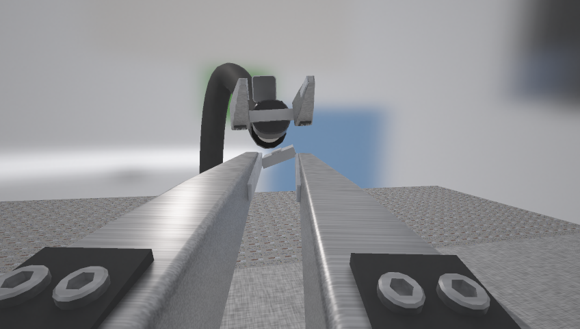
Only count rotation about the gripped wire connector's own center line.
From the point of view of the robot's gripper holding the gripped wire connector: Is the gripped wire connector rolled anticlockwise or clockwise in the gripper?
Anticlockwise
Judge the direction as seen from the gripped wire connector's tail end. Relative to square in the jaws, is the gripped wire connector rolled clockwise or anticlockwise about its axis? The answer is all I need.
Anticlockwise
